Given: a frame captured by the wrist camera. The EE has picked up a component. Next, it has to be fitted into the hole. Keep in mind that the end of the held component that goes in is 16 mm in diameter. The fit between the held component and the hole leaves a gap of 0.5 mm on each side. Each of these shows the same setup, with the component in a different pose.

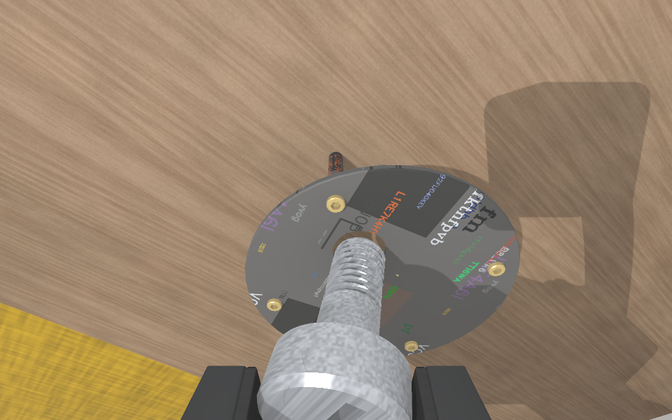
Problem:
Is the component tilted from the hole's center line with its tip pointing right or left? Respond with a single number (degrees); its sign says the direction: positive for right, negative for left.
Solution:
9
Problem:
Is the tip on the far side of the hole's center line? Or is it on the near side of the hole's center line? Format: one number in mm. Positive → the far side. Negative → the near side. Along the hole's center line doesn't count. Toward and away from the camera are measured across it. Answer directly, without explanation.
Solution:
0
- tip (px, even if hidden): [359, 256]

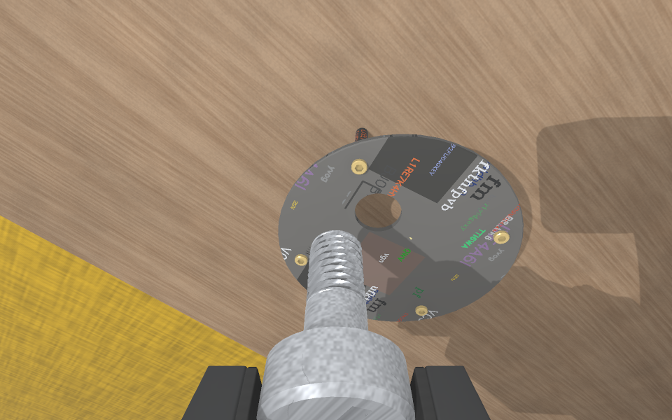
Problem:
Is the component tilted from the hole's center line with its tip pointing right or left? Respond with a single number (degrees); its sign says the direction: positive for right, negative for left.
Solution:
-5
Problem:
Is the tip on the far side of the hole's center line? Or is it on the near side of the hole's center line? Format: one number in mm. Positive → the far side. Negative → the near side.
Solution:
-2
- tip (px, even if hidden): [335, 248]

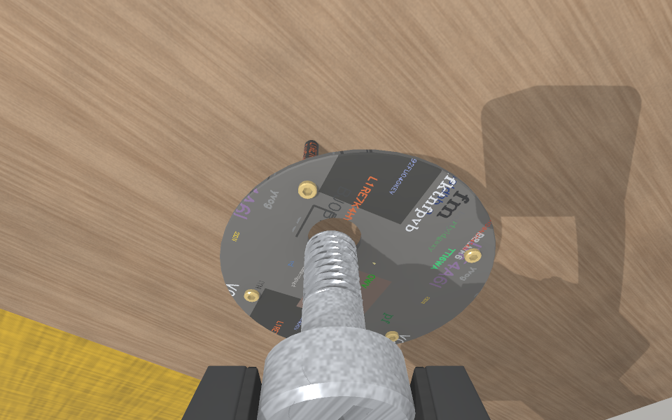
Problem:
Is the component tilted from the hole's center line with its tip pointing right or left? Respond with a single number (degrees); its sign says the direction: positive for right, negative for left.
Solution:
-1
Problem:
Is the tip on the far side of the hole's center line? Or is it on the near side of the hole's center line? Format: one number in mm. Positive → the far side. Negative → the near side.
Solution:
1
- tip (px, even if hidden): [330, 248]

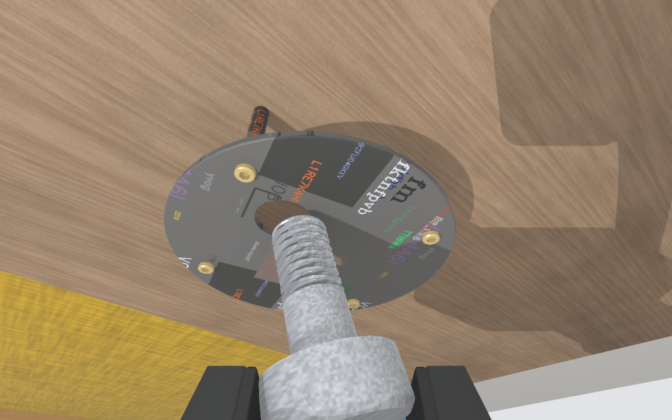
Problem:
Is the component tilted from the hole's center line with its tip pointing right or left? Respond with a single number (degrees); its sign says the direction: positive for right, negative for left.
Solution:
-14
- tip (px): [298, 231]

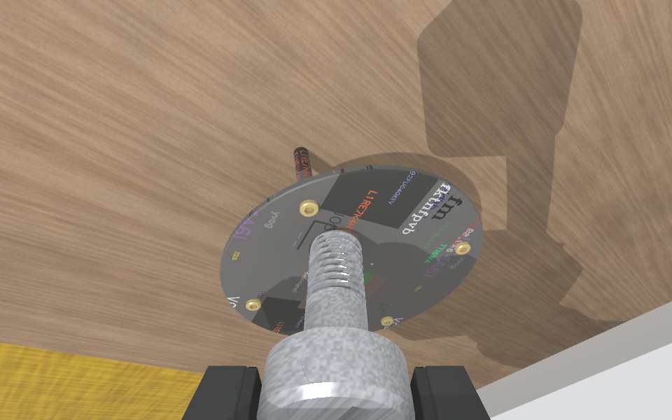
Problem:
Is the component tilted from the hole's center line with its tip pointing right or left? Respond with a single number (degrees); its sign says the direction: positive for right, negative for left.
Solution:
8
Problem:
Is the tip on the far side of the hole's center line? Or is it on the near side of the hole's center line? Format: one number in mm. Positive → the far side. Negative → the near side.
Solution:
-3
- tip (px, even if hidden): [335, 248]

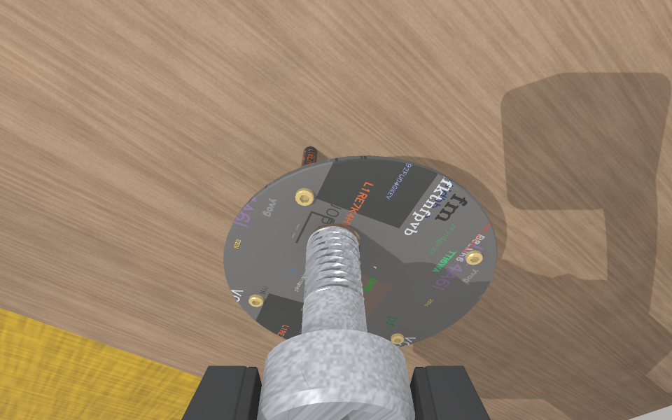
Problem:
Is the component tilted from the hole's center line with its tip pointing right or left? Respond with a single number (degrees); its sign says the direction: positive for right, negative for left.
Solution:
-1
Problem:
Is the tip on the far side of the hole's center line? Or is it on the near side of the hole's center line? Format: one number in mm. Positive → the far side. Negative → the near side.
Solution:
-3
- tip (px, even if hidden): [332, 243]

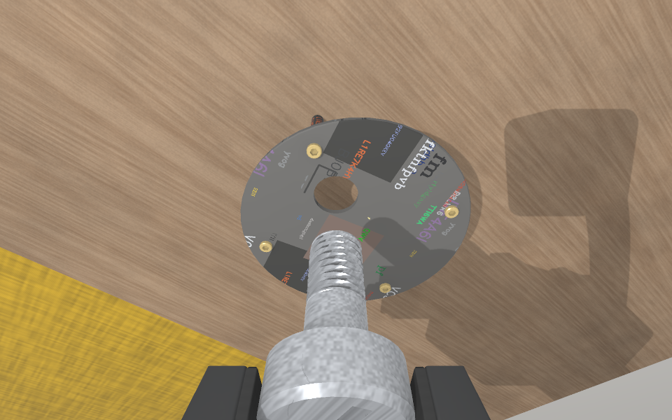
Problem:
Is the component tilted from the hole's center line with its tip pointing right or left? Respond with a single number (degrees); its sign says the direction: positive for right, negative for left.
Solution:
0
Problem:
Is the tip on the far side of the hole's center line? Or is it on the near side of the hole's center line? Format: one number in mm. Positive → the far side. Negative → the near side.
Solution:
0
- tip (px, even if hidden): [335, 248]

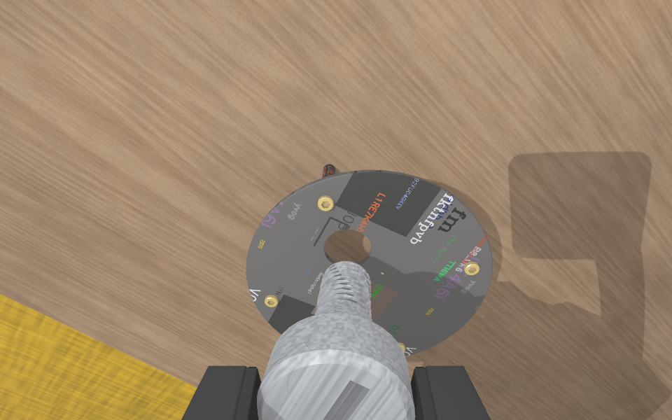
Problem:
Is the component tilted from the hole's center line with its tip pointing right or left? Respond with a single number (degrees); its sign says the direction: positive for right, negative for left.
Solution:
3
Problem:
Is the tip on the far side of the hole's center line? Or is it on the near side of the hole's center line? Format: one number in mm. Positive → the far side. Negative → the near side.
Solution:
3
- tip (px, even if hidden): [346, 281]
